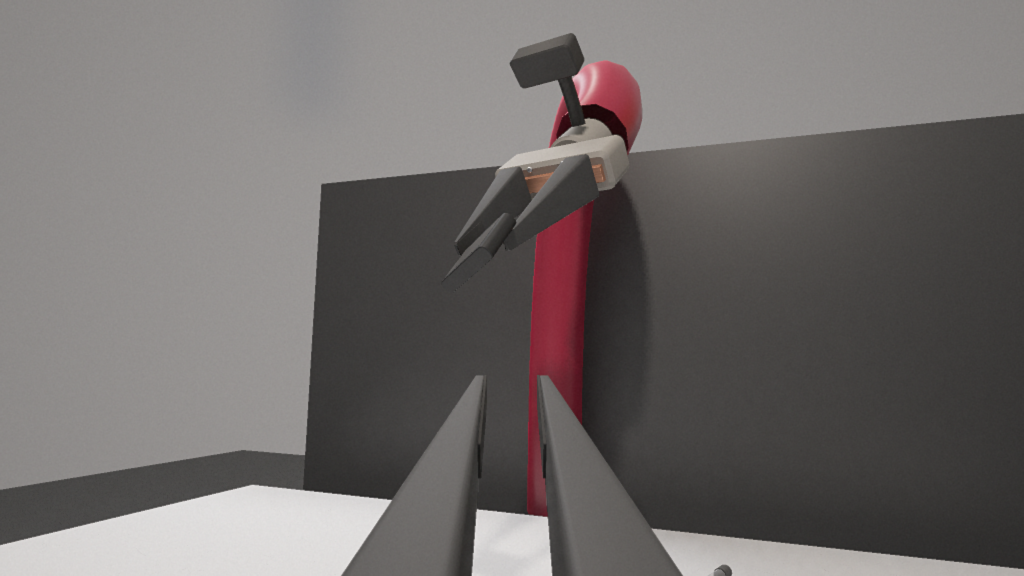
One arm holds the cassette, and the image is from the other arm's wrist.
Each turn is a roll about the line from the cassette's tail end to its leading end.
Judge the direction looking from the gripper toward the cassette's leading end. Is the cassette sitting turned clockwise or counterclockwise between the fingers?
Clockwise
